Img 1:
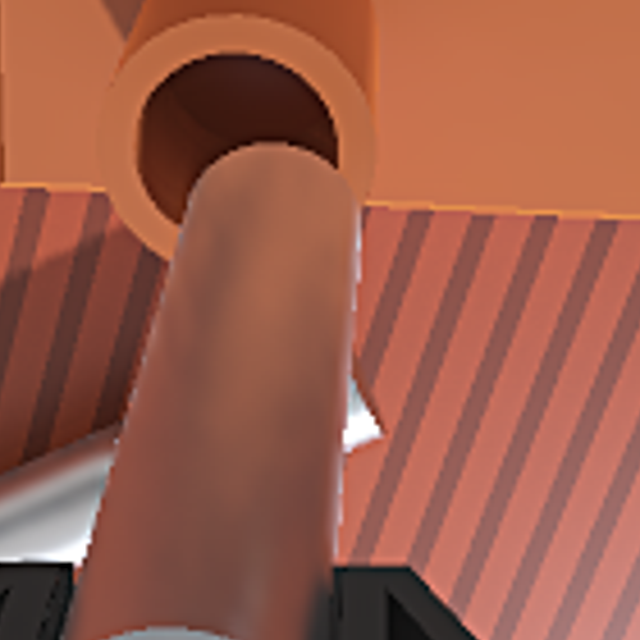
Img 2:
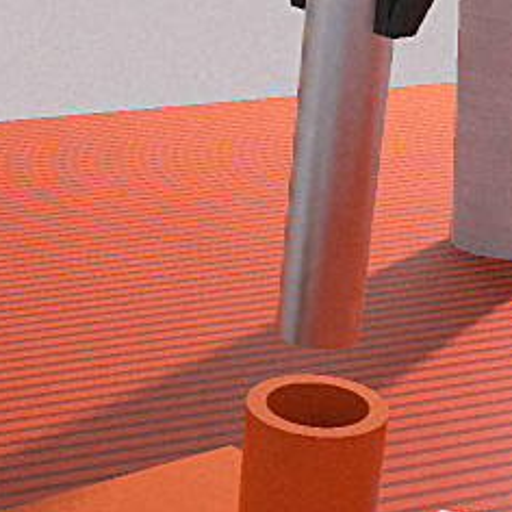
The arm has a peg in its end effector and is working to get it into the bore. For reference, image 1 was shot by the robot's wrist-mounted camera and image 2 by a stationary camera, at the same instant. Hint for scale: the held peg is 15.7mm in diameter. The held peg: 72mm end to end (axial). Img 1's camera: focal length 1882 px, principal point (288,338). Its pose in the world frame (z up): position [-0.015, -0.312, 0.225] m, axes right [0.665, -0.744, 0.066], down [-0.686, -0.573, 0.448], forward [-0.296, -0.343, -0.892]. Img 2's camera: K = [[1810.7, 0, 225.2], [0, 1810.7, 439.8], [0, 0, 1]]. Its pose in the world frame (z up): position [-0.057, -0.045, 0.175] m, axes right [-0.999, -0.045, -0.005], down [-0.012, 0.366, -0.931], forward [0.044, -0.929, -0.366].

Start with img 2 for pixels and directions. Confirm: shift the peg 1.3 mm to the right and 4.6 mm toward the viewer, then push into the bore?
Yes. It's already straight, so go ahead.
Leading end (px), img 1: (273,226)
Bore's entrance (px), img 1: (236,151)
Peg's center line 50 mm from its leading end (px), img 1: (218,527)
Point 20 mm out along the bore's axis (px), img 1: (218,235)
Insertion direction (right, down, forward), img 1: [0.05, -0.44, 0.89]
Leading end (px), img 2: (317,331)
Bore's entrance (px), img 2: (317,404)
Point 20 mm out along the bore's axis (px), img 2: (327,304)
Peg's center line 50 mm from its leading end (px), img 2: (345,65)
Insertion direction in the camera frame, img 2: [-0.06, 0.89, 0.45]
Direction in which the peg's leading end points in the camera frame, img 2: [-0.07, 0.89, 0.46]
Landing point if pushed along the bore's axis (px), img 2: (311,393)
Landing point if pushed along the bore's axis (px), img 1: (280,174)
